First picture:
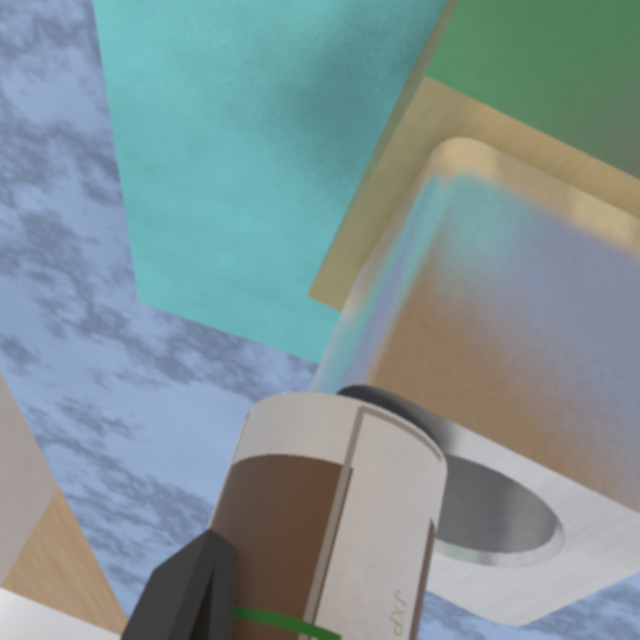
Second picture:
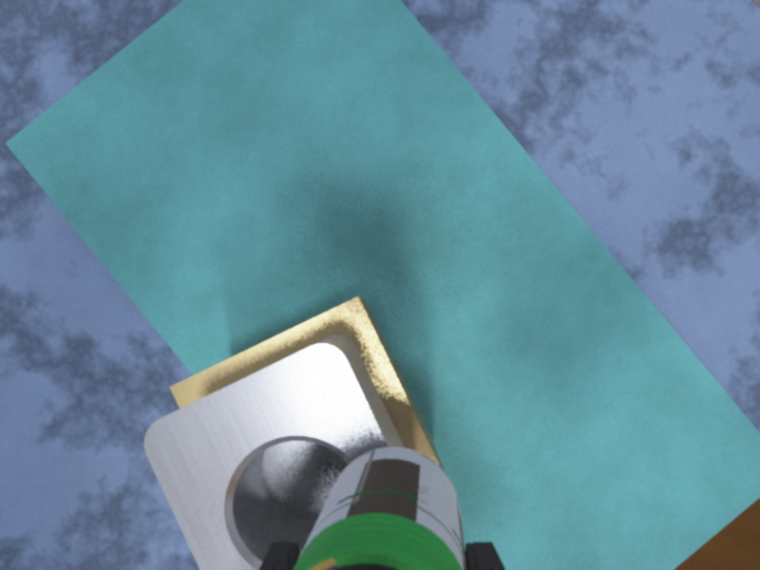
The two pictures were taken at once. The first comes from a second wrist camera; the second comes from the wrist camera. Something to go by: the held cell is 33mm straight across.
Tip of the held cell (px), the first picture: [343, 447]
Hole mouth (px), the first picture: [452, 511]
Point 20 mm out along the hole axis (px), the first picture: [421, 624]
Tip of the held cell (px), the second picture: [394, 511]
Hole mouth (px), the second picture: [296, 508]
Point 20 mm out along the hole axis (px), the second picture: [284, 537]
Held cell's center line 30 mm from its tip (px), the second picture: [384, 566]
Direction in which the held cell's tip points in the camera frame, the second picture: [0.08, -0.02, 1.00]
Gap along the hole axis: 4 mm
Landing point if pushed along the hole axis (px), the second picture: [393, 506]
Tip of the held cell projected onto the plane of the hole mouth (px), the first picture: [351, 428]
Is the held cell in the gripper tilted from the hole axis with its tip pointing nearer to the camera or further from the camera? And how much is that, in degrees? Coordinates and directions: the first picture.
Nearer, 1°
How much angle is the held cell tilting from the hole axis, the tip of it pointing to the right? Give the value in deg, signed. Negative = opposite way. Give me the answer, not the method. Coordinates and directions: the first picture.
-5
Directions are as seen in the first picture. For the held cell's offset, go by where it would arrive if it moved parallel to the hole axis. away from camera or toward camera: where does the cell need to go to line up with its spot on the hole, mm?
away from camera, 15 mm
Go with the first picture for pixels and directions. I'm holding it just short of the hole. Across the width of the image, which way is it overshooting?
To the left.
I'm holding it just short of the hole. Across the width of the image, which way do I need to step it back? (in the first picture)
To the right.
